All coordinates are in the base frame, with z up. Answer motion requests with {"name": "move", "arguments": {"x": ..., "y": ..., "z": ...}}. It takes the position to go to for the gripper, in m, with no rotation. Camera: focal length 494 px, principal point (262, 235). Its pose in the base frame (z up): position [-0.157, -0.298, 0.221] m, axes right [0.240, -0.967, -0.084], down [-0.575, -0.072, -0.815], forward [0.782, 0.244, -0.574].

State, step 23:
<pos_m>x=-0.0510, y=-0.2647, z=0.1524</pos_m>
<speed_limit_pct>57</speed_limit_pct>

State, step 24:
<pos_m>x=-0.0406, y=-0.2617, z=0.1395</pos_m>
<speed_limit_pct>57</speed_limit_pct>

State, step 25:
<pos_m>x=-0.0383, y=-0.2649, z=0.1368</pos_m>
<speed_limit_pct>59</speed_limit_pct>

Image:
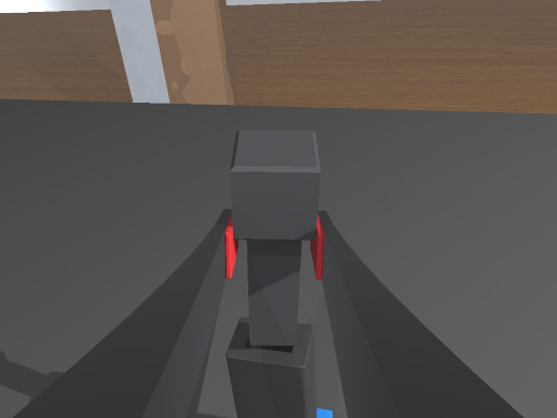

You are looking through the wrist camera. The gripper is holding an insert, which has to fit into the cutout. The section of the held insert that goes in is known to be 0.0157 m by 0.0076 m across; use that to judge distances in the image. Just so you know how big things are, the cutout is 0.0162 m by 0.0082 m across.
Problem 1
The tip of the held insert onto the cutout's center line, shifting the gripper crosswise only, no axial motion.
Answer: {"name": "move", "arguments": {"x": -0.0359, "y": -0.2632, "z": 0.1368}}

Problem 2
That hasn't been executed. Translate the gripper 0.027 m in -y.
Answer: {"name": "move", "arguments": {"x": -0.0383, "y": -0.2919, "z": 0.1368}}

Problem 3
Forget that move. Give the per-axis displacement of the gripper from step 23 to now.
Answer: x=0.0127, y=-0.0002, z=-0.0156
